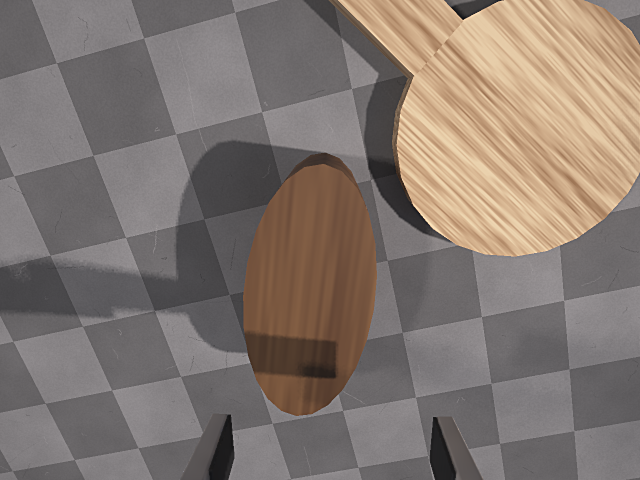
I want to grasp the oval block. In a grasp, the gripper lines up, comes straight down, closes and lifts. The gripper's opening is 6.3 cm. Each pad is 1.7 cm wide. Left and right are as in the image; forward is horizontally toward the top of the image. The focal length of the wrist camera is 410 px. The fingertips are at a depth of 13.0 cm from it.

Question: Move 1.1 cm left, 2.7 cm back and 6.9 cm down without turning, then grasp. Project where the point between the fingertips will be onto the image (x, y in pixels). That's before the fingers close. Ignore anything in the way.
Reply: (309, 376)

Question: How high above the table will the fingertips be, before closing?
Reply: 1.4 cm

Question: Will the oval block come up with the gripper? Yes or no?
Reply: No

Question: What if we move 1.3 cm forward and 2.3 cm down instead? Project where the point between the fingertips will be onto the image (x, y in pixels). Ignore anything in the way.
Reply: (331, 360)

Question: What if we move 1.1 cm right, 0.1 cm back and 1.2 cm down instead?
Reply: (363, 413)

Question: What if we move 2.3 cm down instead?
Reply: (331, 390)
